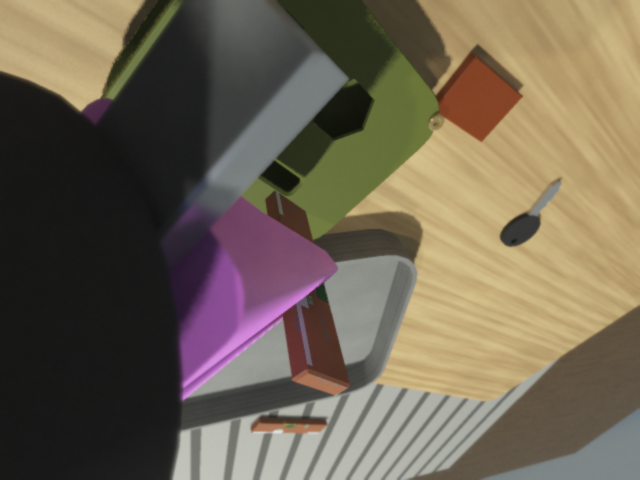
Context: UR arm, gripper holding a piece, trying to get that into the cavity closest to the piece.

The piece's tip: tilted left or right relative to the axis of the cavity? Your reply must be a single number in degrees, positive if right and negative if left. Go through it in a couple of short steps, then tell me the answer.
Tip at (285, 204)
50 mm back along its center line: (311, 330)
If it were straight, that would be at (328, 328)
The difference has a component of 16.5 px left
At about 4.07 px/mm, that's 16.5 / 4.07 = 4.1 mm
Its rear end leans asin(4.1 / 50) = 5° that way, so its tip points right
Answer: 5
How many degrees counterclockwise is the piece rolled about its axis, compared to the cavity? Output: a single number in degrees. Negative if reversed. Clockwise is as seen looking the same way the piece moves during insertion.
0
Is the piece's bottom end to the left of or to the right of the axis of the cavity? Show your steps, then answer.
Tip at (285, 204), cavity at (279, 176)
Gap along the axis ≈ 12.8 mm
Pushed straight in, it lands at (278, 182)
Its miss has a component of 2.9 px left
Scale that way ≈ 2.86 px/mm
Offset = 2.9 / 2.86 = 1.0 mm
Answer: left
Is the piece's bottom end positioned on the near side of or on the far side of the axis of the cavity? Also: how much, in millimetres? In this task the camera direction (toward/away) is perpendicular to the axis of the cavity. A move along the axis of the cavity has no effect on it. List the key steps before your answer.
Tip at (285, 204), cavity at (279, 176)
Gap along the axis ≈ 12.8 mm
Pushed straight in, it lands at (278, 182)
Its miss has a component of 5.2 px to the far side
Scale that way ≈ 2.33 px/mm
Offset = 5.2 / 2.33 = 2.2 mm
Answer: far side, 2.2 mm
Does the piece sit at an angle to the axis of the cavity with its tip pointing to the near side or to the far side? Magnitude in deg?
far side, 1°
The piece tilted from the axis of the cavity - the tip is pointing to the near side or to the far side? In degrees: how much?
far side, 1°
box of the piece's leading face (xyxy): [266, 191, 303, 217]
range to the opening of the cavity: 14.8 cm
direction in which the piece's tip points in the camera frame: [-0.19, -0.68, 0.71]
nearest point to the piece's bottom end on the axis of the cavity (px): (286, 198)
